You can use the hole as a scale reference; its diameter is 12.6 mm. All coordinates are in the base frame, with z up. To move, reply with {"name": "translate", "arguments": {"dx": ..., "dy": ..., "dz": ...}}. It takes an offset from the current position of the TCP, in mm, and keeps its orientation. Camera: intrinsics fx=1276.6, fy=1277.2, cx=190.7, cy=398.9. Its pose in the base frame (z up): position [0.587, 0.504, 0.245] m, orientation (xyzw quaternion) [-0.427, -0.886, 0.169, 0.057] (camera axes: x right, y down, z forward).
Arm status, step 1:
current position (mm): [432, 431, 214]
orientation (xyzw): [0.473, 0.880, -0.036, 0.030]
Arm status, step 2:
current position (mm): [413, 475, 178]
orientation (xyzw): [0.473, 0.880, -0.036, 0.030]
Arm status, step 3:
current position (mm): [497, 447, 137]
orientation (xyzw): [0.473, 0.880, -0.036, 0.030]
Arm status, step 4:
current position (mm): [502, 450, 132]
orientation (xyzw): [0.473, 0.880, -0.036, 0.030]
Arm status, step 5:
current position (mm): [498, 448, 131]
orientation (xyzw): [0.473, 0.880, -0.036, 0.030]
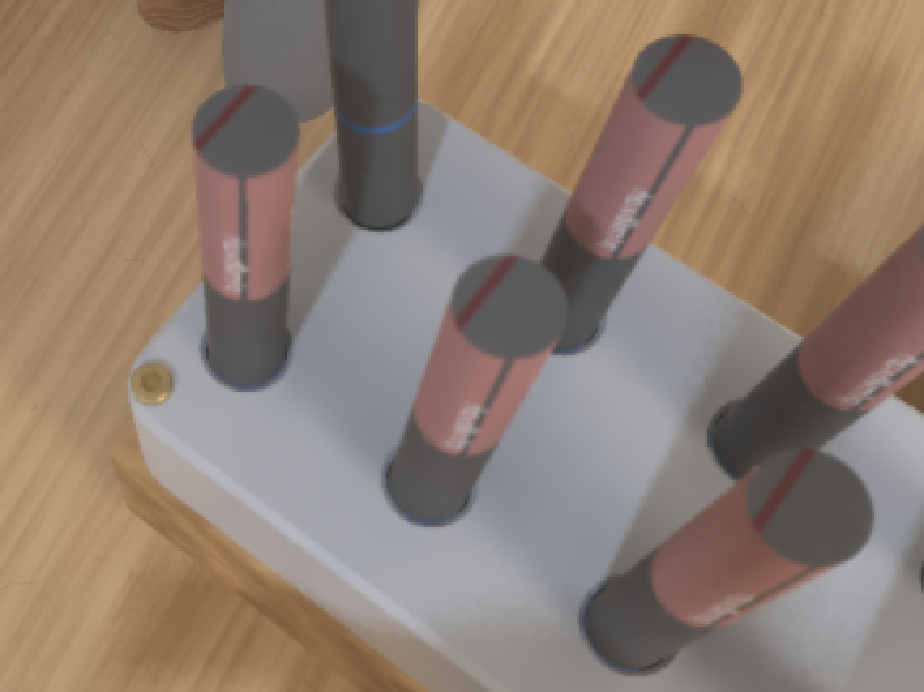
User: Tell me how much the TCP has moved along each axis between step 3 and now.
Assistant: [1, 1, -6]
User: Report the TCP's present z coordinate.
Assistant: 131 mm
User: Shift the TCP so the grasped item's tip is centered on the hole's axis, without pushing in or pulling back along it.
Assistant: {"name": "translate", "arguments": {"dx": -1, "dy": -1, "dz": 0}}
